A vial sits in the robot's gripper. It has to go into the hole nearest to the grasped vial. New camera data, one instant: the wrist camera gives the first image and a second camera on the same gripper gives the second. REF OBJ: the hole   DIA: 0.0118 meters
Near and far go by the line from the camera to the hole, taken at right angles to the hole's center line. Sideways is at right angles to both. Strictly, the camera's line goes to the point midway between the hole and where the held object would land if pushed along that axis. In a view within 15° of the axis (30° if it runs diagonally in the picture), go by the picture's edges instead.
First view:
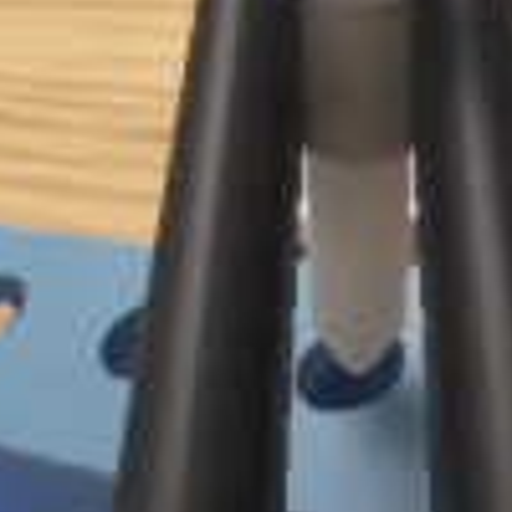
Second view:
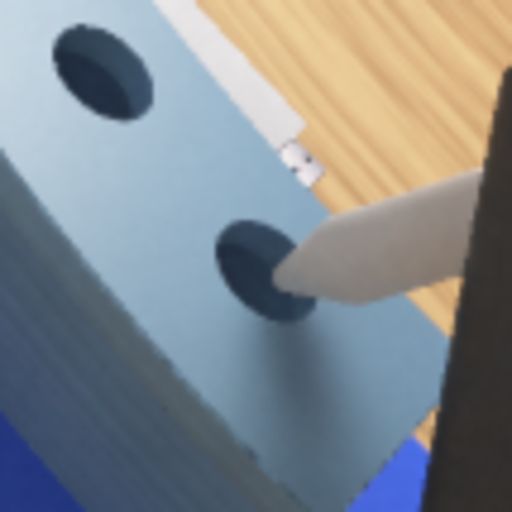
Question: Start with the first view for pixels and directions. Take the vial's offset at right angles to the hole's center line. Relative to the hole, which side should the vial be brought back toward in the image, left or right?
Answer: Left

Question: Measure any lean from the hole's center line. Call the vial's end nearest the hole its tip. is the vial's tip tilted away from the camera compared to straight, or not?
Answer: yes

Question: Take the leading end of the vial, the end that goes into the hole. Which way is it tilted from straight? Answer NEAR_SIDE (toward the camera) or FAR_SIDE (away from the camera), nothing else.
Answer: FAR_SIDE

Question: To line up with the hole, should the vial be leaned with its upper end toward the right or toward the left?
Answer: Its upper end should be leaned toward the left.

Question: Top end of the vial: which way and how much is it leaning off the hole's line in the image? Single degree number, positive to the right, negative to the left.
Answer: 19°

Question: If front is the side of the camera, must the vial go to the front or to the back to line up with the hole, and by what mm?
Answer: To the back, 1.1 mm.

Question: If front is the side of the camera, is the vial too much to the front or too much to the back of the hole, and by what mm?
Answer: Too much to the front, 1.1 mm.
